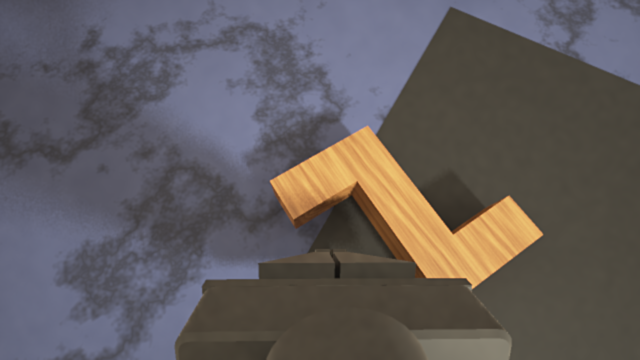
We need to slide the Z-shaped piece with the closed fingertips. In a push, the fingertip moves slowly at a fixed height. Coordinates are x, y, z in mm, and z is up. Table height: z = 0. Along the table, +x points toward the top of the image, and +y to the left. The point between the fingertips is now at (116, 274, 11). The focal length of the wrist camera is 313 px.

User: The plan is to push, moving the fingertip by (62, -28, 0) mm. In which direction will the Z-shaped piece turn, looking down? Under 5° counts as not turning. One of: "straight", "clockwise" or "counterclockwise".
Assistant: clockwise

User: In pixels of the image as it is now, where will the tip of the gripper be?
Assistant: (375, 151)

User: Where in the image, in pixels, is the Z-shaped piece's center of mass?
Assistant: (397, 213)

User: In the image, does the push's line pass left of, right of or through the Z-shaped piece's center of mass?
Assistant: Left of it
